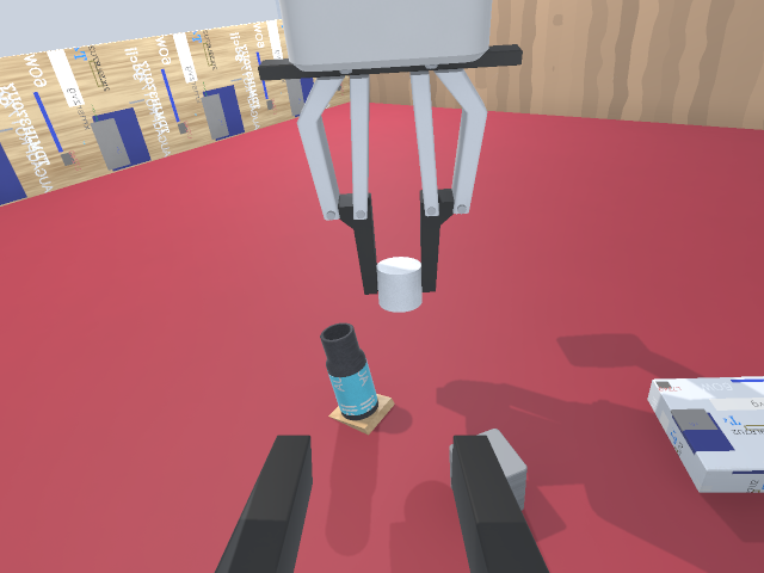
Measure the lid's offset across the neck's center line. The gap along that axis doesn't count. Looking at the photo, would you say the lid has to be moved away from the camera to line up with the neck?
No
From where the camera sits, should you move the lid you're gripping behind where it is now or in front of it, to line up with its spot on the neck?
In front
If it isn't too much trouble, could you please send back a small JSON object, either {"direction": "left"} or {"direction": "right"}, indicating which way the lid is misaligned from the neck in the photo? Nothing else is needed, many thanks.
{"direction": "right"}
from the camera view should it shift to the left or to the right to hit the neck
to the left
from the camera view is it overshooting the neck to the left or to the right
to the right
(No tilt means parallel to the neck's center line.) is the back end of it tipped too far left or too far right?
right
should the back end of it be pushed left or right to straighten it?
left
